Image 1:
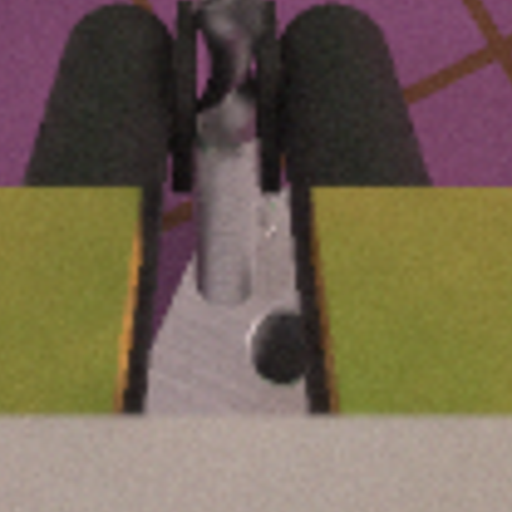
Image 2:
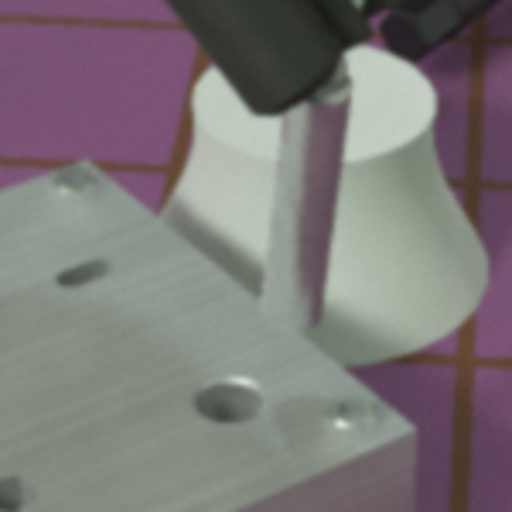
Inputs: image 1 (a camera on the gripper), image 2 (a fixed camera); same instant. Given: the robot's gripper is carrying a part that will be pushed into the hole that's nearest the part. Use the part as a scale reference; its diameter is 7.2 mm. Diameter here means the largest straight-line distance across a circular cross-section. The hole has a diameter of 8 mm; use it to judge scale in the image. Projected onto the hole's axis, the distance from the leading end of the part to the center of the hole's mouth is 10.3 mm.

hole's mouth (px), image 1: (282, 346)
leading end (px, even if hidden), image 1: (225, 279)
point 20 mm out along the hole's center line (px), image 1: (265, 303)
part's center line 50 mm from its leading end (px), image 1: (225, 51)
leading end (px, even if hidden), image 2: (290, 315)
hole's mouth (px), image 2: (229, 399)
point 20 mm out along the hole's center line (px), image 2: (228, 256)
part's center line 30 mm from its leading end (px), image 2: (315, 121)
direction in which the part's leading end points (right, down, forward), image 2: [-0.10, 0.76, 0.64]
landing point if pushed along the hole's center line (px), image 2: (290, 387)
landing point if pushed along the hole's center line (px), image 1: (235, 302)

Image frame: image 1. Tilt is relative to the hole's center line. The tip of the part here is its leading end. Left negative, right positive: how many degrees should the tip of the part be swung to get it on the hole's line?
7°

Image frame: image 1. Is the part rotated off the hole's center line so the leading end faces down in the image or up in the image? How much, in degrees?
down, 9°

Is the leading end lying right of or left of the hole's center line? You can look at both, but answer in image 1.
left

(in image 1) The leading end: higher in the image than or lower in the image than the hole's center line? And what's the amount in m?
higher, 0.005 m

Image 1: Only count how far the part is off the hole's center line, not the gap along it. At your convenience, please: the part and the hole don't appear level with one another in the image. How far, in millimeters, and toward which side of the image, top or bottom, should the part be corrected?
Toward the bottom, 5 mm
